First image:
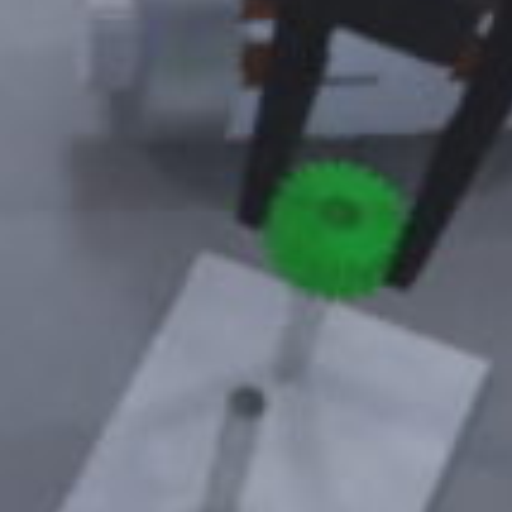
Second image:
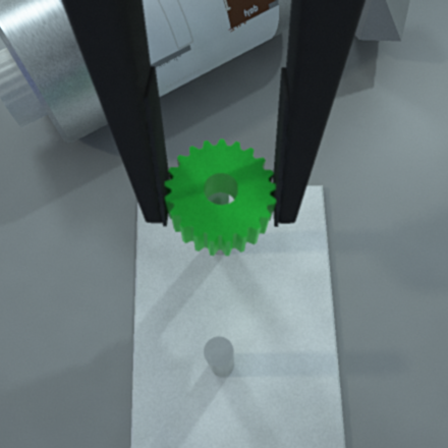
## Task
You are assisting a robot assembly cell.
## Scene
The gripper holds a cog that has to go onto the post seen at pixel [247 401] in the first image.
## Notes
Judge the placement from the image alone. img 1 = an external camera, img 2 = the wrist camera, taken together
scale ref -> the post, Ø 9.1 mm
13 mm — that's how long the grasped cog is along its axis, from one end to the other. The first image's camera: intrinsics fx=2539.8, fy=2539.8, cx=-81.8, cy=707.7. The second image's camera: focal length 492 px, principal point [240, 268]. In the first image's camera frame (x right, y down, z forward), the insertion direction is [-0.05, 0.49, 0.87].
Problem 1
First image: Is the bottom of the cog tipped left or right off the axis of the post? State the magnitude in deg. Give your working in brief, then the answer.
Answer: Bottom at [327, 249]
10 mm back along its center line: [337, 221]
If it were straight, that would be at [335, 221]
The difference has a component of 1.7 px right
At about 4.34 px/mm, that's 1.7 / 4.34 = 0.4 mm
Its rear end leans asin(0.4 / 10) = 2° that way, so its bottom points left
Answer: left, 2 degrees
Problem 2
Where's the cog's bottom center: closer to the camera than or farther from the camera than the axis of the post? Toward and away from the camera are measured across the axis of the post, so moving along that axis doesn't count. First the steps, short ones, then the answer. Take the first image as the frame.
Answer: Bottom at [327, 249], post at [247, 401]
Gap along the axis ≈ 9.4 mm
Pushed straight on, it lands at [320, 274]
Its miss has a component of 141.3 px farther from the camera
Scale that way ≈ 3.36 px/mm
Offset = 141.3 / 3.36 = 42.1 mm
Answer: farther
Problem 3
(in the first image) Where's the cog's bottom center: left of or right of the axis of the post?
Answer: right
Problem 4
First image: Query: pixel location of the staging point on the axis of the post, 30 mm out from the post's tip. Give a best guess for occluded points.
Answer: [268, 320]
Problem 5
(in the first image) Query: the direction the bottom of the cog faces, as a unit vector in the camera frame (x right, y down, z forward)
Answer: [-0.08, 0.47, 0.88]
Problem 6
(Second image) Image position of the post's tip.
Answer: [218, 351]
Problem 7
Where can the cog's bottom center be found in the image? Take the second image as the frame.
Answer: [220, 207]
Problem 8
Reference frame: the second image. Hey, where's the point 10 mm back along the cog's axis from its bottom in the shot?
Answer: [220, 193]
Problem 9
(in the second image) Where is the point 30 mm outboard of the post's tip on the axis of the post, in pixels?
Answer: [214, 337]
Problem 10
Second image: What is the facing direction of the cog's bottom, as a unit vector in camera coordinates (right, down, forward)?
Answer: [-0.05, 0.28, 0.96]
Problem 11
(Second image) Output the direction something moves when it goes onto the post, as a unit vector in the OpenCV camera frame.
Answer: [-0.01, 0.28, 0.96]
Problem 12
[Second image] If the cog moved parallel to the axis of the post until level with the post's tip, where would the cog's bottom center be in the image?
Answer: [221, 218]
